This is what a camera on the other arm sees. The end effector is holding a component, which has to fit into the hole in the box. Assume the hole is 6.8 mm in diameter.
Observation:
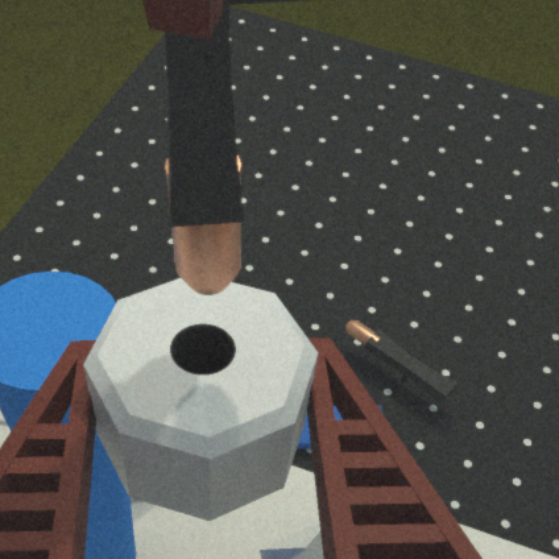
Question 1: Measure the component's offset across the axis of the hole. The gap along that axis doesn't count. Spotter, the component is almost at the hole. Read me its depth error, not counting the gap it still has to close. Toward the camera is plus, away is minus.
-1.3 mm
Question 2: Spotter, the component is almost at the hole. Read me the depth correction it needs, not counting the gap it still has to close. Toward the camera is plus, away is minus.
+1.3 mm
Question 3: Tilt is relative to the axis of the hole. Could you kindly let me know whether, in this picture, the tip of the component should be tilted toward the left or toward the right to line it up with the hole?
The tip should be tilted toward the left.
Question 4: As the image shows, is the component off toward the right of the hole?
Yes
